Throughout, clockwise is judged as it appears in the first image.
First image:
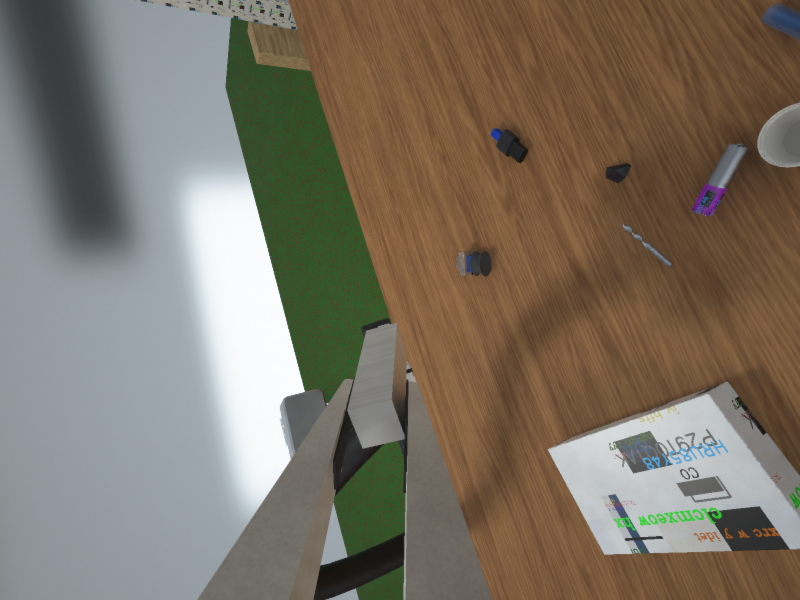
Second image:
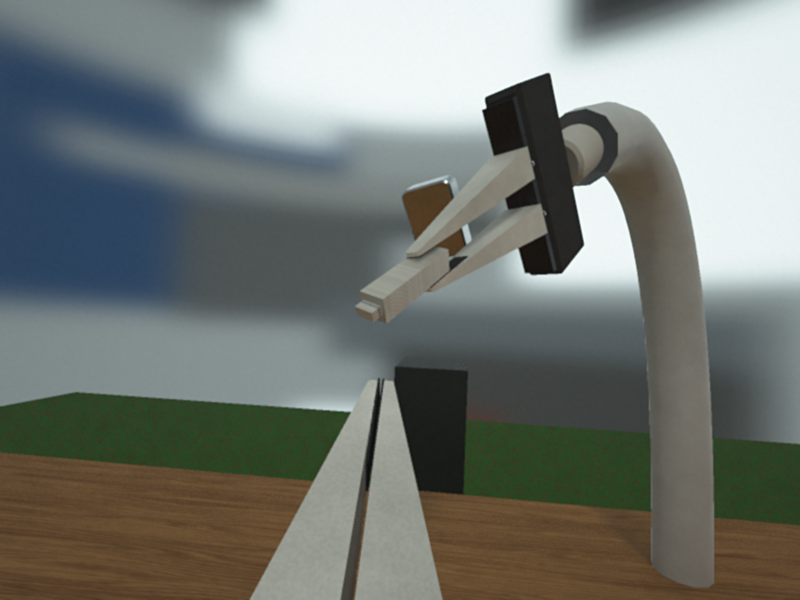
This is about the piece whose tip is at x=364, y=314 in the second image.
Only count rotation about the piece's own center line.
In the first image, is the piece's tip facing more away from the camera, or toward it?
Away

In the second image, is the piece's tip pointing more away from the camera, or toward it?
Toward

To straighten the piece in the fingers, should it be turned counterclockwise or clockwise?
Clockwise
